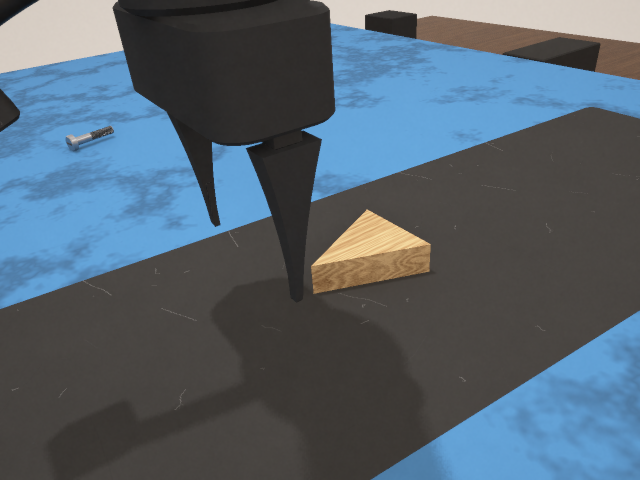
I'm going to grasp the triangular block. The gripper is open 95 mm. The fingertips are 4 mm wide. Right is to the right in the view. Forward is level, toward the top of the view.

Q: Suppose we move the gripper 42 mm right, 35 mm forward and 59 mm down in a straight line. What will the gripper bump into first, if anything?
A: The table
